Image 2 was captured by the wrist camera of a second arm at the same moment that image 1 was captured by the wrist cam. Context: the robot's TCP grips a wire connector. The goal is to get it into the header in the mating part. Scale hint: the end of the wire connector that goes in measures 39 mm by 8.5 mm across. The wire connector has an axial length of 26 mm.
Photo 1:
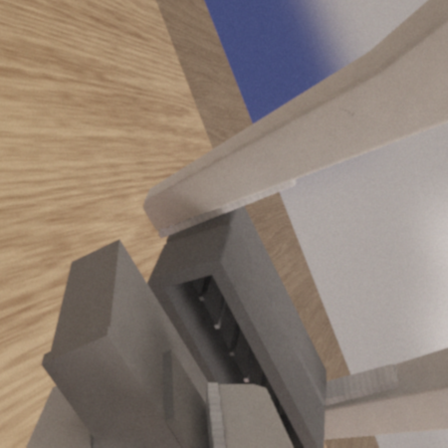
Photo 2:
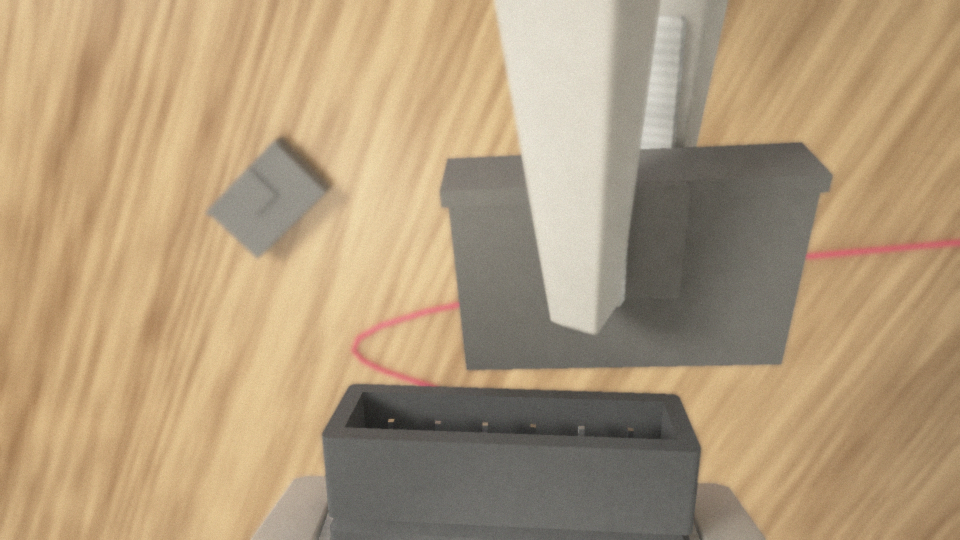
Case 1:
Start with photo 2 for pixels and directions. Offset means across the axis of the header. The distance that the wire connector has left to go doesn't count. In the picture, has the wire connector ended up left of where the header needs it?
No
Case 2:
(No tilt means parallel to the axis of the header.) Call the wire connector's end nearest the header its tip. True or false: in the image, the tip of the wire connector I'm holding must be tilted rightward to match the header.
False
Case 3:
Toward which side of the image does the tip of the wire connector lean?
Right
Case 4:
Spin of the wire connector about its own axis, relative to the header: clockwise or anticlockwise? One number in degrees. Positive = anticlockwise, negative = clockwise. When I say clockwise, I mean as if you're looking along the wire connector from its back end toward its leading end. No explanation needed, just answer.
1
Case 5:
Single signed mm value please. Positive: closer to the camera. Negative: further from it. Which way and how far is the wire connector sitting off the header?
-8.3
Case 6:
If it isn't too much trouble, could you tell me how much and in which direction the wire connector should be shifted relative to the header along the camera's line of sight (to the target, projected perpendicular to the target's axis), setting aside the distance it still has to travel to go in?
8.3 mm toward the camera
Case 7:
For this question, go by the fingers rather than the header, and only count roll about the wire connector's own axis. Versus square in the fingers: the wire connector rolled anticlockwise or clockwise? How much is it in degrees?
Anticlockwise, 28°
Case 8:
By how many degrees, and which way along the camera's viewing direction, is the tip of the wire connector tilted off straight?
15° away from the camera
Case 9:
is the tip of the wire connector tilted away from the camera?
yes
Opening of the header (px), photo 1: (237, 373)
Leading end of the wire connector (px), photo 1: (155, 343)
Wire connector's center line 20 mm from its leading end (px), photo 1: (155, 434)
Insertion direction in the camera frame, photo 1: [0.28, -0.44, 0.85]
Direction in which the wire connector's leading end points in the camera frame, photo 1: [0.04, -0.38, 0.92]
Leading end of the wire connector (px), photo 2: (616, 347)
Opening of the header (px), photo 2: (509, 414)
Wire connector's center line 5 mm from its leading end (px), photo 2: (618, 317)
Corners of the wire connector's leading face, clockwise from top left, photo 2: (470, 331), (760, 324), (781, 366), (466, 372)
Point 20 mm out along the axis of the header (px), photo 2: (510, 260)
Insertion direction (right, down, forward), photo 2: [0.01, 0.95, 0.30]
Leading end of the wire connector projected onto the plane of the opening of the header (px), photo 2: (614, 389)
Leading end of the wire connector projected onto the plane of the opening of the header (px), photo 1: (164, 320)
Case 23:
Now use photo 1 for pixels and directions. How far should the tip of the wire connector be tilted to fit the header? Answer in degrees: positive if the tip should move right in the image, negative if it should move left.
+13°
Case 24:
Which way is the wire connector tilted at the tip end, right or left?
Left
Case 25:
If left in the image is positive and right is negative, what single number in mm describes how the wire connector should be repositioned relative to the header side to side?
-14.4 mm
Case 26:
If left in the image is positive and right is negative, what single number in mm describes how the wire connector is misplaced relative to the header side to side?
+14.4 mm
